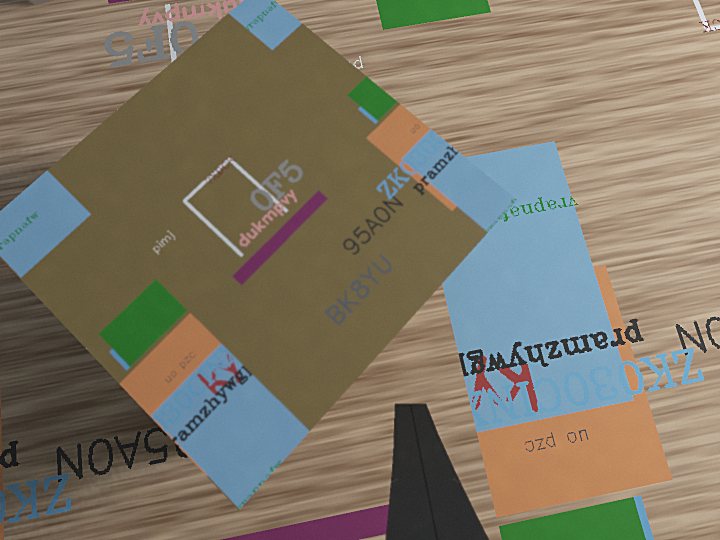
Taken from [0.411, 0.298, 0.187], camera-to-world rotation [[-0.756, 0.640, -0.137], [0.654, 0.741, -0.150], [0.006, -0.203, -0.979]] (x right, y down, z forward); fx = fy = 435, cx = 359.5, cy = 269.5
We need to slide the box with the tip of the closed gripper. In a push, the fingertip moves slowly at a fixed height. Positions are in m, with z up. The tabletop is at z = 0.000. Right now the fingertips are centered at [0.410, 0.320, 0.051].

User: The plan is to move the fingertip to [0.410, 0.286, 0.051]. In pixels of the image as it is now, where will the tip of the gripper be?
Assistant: [334, 329]

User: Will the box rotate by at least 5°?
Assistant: No.

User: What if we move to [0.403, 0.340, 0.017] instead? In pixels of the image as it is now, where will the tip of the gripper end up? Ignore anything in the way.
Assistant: [447, 434]

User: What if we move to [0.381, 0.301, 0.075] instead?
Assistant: [452, 293]

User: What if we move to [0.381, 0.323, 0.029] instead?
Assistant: [465, 359]

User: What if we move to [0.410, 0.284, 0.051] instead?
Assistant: [330, 322]

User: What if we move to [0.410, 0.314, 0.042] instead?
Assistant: [390, 398]

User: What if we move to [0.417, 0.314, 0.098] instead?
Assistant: [389, 447]

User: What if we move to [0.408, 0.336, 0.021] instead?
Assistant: [432, 436]
